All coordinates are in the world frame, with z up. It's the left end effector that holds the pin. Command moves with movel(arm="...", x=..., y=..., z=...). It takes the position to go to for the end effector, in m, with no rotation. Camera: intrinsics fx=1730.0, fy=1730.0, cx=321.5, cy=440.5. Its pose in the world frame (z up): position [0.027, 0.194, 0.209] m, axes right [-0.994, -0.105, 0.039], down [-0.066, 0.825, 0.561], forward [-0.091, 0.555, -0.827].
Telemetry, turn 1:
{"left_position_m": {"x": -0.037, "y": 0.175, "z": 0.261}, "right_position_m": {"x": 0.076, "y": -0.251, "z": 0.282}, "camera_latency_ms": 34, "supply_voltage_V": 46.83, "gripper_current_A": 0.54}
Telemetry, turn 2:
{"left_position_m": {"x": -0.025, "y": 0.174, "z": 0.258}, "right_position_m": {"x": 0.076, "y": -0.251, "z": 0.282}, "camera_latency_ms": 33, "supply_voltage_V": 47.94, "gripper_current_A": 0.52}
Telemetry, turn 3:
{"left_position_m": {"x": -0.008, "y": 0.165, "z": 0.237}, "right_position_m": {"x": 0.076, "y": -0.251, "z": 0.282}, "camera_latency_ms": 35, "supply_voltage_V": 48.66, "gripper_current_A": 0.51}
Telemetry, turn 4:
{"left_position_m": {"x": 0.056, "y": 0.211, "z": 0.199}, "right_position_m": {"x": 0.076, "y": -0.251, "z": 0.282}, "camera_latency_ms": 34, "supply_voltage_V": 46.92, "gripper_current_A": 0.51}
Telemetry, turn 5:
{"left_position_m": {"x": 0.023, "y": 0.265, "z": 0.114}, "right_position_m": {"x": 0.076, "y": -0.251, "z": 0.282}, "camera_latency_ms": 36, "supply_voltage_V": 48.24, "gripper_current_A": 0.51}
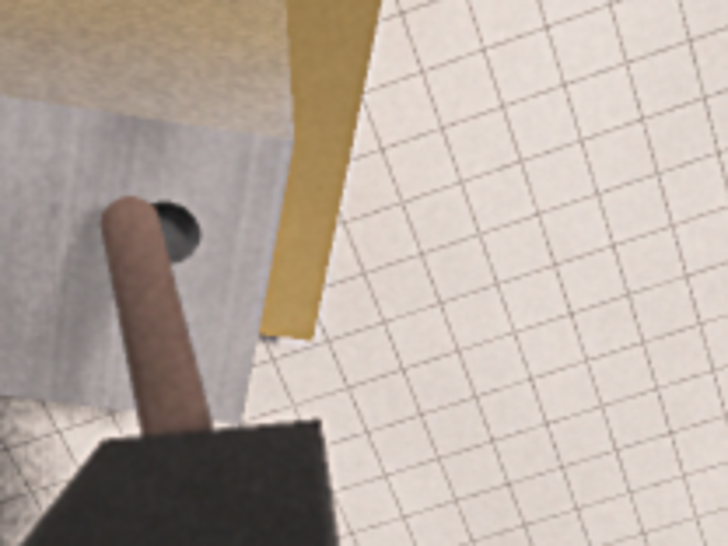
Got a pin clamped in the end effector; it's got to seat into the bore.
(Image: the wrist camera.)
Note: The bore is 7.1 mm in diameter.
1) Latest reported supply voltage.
48.24 V
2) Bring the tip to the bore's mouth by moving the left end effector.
movel(arm="left", x=0.020, y=0.271, z=0.105)
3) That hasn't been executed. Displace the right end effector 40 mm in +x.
movel(arm="right", x=0.116, y=-0.251, z=0.282)
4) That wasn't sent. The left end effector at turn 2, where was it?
{"x": -0.025, "y": 0.174, "z": 0.258}
